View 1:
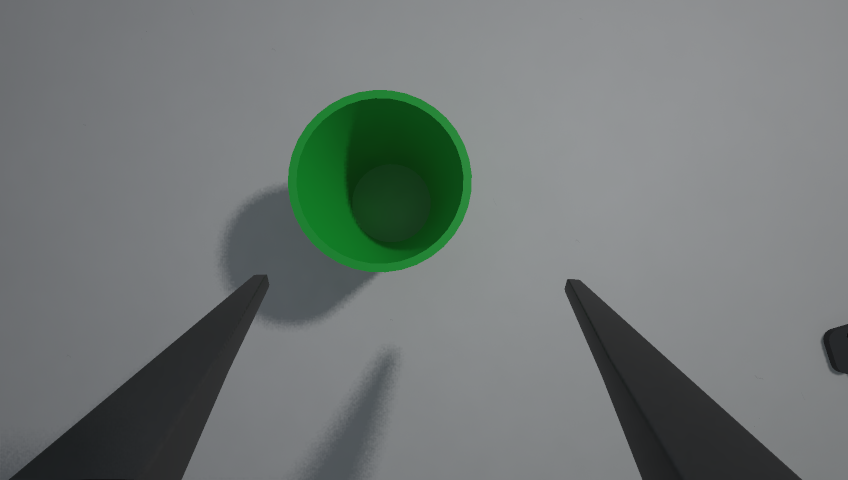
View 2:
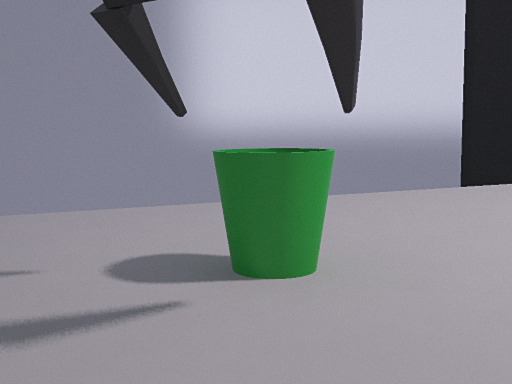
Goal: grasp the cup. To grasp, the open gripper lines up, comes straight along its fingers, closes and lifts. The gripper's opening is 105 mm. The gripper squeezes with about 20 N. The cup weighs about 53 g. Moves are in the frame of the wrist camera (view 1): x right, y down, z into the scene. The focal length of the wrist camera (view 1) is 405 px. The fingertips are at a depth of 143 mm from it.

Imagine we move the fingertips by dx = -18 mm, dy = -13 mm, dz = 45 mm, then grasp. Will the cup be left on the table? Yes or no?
Yes
